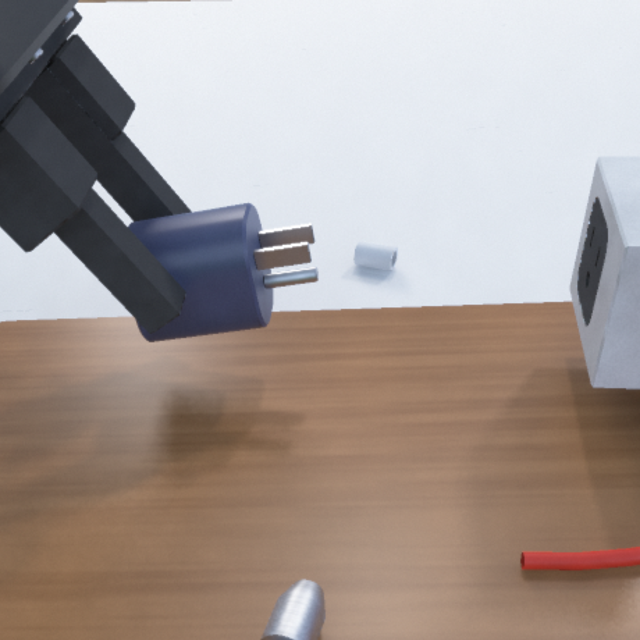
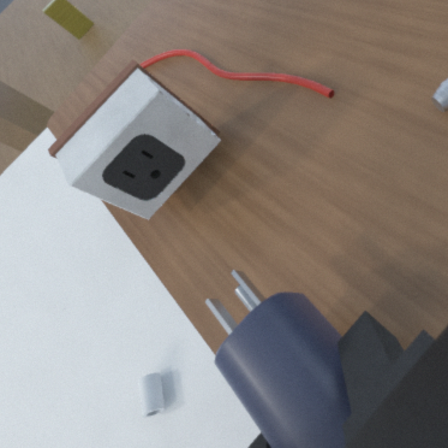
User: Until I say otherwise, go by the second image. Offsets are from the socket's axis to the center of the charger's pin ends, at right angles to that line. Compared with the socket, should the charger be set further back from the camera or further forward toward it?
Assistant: Further back

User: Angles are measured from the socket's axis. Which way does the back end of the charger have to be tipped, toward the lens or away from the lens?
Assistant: Toward the lens

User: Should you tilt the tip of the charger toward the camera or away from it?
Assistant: away

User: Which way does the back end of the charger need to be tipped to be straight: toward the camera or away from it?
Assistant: The back end needs to be tipped toward the camera.

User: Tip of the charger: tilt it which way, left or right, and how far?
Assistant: 3.2° to the right

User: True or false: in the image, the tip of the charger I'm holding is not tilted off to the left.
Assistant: False

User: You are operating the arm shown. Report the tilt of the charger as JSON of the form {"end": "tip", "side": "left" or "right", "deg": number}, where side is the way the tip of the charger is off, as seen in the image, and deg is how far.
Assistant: {"end": "tip", "side": "left", "deg": 3.2}

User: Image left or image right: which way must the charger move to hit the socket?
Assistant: Image left

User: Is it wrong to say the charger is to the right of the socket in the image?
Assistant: No
